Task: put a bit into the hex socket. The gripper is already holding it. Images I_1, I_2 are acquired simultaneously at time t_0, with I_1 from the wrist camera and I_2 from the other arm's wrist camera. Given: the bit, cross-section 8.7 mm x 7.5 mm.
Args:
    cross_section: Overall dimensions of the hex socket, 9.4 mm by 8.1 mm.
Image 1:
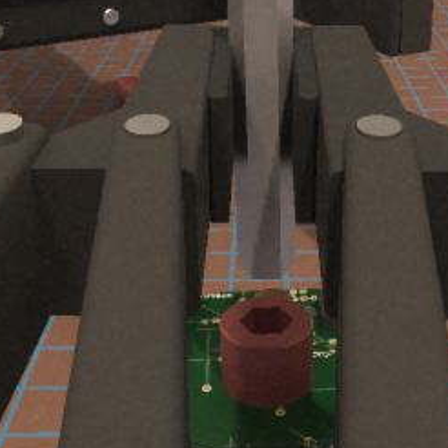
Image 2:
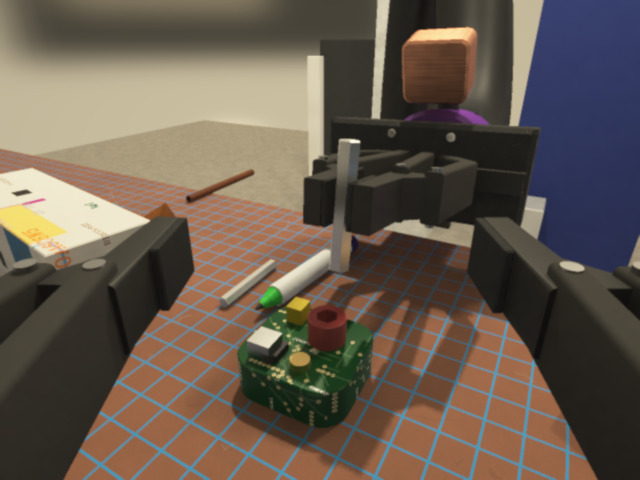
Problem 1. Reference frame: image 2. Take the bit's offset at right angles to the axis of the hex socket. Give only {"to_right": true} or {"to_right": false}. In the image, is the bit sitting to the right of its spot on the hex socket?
{"to_right": true}
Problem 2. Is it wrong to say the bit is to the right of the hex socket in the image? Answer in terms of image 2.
No
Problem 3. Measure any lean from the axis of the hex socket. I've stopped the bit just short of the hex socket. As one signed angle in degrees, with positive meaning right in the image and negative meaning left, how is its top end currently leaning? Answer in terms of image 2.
4°
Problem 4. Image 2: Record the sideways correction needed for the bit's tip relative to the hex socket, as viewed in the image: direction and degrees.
Right, 4°
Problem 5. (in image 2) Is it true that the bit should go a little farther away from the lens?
No
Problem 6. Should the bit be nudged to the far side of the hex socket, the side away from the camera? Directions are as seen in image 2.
No
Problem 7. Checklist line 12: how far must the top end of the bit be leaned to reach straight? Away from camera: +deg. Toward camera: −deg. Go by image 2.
-7°
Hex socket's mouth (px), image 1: (266, 320)
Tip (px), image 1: (266, 265)
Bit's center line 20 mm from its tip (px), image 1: (263, 153)
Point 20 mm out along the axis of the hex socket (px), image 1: (263, 213)
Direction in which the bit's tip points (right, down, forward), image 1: [0.03, 0.90, 0.43]
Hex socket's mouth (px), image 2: (327, 315)
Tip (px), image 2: (338, 269)
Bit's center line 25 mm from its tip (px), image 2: (343, 210)
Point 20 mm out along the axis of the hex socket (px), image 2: (327, 273)
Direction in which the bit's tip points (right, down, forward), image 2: [-0.07, 0.95, 0.31]
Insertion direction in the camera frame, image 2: [0.00, 0.90, 0.43]
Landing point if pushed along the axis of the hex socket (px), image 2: (337, 302)
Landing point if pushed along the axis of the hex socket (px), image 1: (268, 357)
